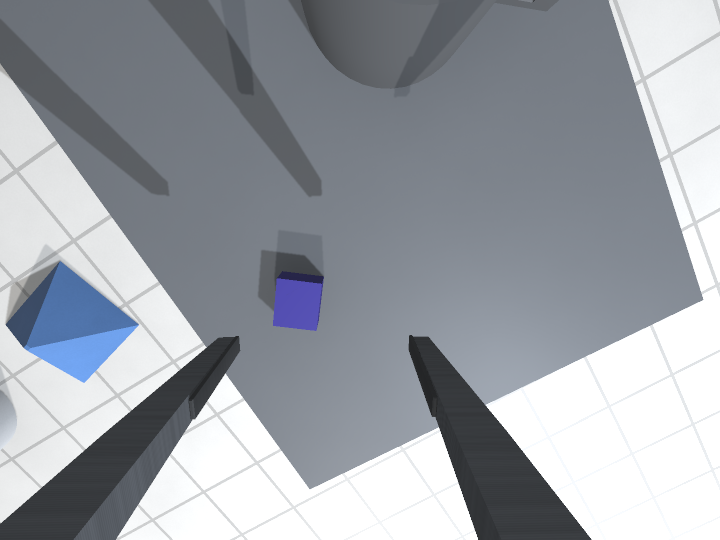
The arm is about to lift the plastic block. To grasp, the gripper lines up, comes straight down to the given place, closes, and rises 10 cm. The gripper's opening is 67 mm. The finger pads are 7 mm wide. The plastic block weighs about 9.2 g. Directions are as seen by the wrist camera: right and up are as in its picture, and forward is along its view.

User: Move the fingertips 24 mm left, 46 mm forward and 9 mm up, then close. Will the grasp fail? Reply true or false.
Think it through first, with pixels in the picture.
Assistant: Open fingertips: (224, 307) and (351, 307)
Their height above the table: 20 mm
Way in: clear.
Between the pads: nothing. They close 4 mm short of it.
Answer: true

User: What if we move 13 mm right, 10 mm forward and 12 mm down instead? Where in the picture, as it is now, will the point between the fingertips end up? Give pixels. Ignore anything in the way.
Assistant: (357, 367)

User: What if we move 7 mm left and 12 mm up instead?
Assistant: (307, 313)

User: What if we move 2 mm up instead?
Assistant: (324, 338)

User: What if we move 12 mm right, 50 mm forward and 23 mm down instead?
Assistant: (356, 366)

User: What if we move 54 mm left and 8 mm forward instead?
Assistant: (199, 338)

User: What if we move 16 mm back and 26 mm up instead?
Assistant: (319, 277)

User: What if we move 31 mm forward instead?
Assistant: (331, 329)

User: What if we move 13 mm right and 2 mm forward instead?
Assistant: (356, 341)
